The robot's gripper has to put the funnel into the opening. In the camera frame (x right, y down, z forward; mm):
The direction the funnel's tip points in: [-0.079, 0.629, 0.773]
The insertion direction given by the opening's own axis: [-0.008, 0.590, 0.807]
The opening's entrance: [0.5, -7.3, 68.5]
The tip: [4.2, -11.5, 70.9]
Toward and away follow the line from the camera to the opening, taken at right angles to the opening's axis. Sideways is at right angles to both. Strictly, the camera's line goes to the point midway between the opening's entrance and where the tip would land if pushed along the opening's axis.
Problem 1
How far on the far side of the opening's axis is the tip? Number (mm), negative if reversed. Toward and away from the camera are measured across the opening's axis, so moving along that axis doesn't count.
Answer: 5.0
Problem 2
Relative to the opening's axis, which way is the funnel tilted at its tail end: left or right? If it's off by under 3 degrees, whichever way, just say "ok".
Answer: right
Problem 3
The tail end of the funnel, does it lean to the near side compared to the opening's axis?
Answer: no
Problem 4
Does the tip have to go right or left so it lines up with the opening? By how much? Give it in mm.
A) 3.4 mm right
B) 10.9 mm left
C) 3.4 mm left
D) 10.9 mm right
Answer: C
